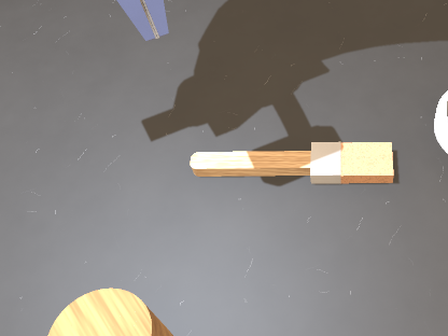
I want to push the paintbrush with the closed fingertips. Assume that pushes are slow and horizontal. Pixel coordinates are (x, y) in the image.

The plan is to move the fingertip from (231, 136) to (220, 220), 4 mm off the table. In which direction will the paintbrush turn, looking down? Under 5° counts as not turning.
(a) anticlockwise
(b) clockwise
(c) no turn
a

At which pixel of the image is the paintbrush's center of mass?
(306, 163)

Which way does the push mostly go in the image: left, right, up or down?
down
